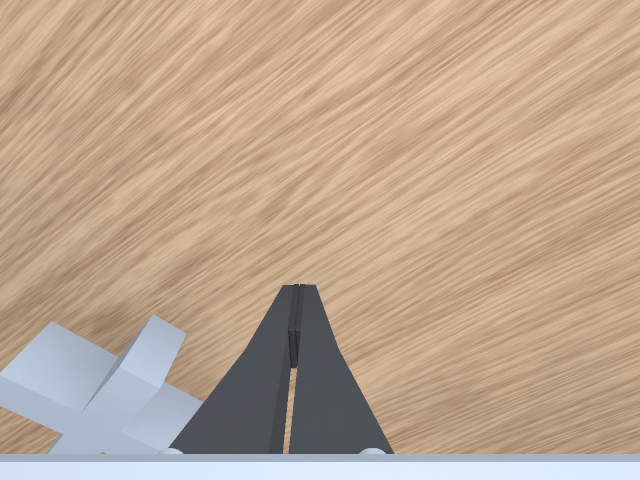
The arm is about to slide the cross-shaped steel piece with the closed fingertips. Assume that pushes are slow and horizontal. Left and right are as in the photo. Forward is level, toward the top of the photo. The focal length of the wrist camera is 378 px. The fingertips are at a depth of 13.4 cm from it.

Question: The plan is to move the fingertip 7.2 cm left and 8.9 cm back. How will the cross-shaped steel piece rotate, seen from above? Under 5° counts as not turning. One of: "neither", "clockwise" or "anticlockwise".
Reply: clockwise

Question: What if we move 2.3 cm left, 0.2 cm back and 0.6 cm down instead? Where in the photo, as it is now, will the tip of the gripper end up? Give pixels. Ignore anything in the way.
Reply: (241, 294)

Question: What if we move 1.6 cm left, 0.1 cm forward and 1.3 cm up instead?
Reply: (249, 322)

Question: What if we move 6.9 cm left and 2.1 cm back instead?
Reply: (121, 344)

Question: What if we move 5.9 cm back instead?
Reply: (303, 413)
